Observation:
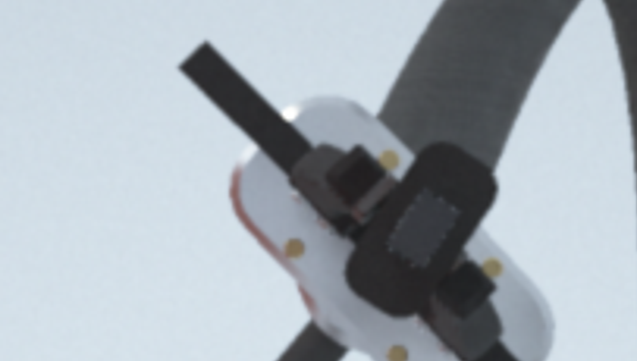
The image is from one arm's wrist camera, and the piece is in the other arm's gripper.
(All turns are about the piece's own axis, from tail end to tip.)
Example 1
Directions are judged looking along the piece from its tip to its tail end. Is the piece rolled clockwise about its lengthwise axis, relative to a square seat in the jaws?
no
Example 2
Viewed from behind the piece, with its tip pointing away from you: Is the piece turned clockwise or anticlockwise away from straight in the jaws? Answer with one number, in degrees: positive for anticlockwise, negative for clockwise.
-13
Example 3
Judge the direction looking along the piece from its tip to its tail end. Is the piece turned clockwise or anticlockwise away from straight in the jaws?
anticlockwise
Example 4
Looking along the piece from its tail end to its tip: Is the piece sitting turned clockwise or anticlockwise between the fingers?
clockwise
